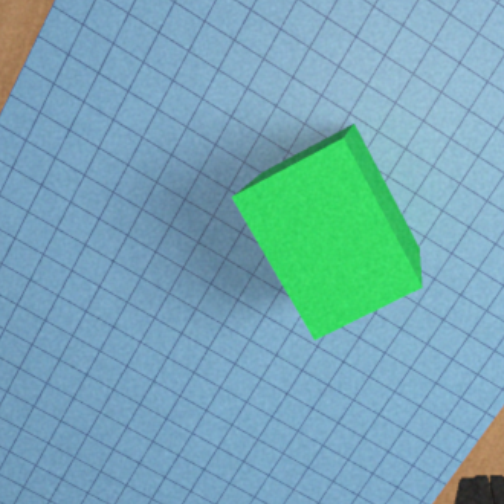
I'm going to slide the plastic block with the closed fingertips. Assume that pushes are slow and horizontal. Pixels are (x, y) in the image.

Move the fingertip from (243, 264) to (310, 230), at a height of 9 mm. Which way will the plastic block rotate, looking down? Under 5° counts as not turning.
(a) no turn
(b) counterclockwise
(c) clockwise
a
